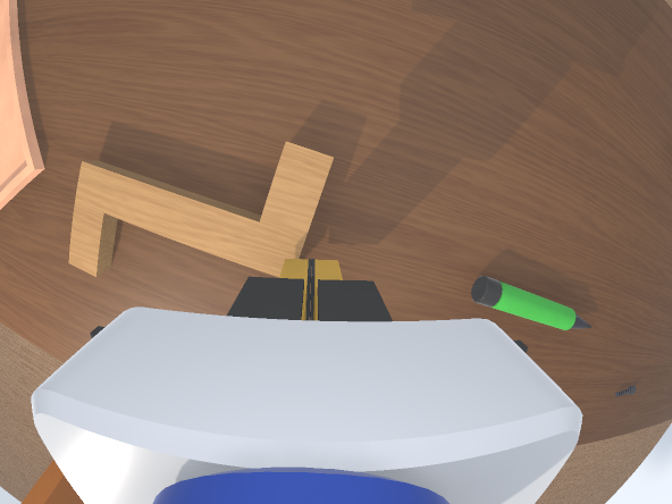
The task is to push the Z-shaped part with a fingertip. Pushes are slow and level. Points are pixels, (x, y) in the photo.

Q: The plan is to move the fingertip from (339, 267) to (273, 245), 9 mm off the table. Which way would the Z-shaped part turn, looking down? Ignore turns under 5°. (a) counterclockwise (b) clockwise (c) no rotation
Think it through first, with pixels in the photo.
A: In the photo, it goes mostly left.
The center of mass is at (179, 214).
The push's line passes through the center of mass.
Pushing left, through the center of mass, slides it with almost no turn.
Answer: c
